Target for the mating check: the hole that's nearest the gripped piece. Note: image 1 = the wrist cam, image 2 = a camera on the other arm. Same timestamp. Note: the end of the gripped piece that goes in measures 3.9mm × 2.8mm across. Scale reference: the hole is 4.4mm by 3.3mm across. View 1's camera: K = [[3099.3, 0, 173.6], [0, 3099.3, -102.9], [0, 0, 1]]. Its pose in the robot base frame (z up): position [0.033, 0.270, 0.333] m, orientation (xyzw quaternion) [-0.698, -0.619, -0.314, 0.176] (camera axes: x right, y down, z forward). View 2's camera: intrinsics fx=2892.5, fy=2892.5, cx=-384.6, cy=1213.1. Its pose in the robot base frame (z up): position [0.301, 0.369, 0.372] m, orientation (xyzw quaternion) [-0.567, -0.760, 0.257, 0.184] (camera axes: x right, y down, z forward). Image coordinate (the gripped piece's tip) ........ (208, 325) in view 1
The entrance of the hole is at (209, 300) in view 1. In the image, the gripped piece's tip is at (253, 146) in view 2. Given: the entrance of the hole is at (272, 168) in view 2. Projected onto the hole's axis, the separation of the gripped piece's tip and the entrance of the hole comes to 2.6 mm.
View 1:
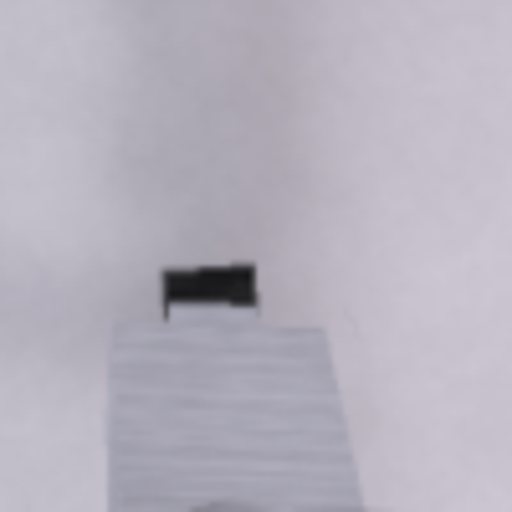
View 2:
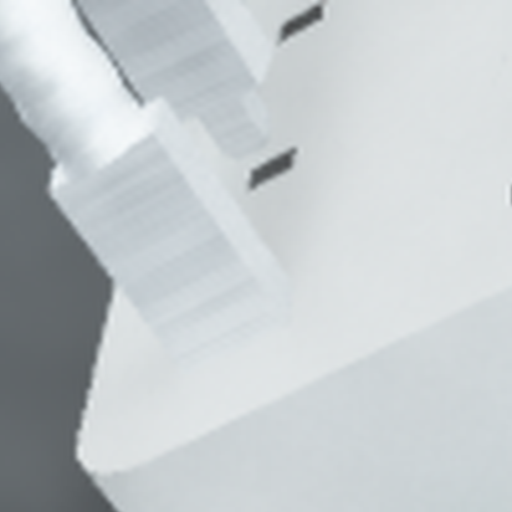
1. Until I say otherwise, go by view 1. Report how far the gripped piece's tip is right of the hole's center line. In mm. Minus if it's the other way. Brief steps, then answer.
Tip at (208, 325), hole at (209, 300)
Gap along the axis ≈ 2.6 mm
Pushed straight in, it lands at (207, 303)
Its miss has a component of 2.6 px left
Scale that way ≈ 21.87 px/mm
Offset = 2.6 / 21.87 = 0.1 mm
=> -0.1

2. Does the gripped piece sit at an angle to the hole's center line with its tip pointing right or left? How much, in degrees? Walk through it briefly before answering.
Tip at (208, 325)
10 mm back along its center line: (220, 416)
If it were straight, that would be at (214, 416)
The difference has a component of 5.3 px right
At about 23.93 px/mm, that's 5.3 / 23.93 = 0.2 mm
Its tail end leans asin(0.2 / 10) = 1° that way, so its tip points left
=> 1° left

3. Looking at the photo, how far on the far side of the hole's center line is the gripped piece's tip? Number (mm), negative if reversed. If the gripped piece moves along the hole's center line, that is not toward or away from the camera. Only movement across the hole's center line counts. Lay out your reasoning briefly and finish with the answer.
View 1: tip at (208, 325), hole at (209, 300)
View 2: tip at (253, 146), hole at (272, 168)
Let g be the gap along the axis, d the offset away from view 1's camera, and s the offset to the right in view 1
s ≈ -0.1 mm
In view 1 it looks 1.1 mm out along the axis: 0.37 g + 0.93 d = 1.1
In view 2 it looks 2.3 mm out along the axis: 0.91 g - 0.38 d - 0.16 s = 2.3
Solving: g = 2.6 mm, d = 0.2 mm
=> 0.2

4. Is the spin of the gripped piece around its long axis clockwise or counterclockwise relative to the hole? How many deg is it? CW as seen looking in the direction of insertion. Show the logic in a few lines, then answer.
Across its tip, its midline runs from (178, 324) to (239, 326)
Matched to the hole, that would run from (178, 327) to (239, 323)
So it's rolled about 7° clockwise
=> 7° clockwise
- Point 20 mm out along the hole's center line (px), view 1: (222, 489)
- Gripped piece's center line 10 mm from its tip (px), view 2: (191, 49)
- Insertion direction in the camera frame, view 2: [0.64, 0.58, 0.51]
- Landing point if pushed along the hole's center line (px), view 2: (270, 170)

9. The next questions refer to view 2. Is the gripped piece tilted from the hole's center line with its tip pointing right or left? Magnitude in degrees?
1° left
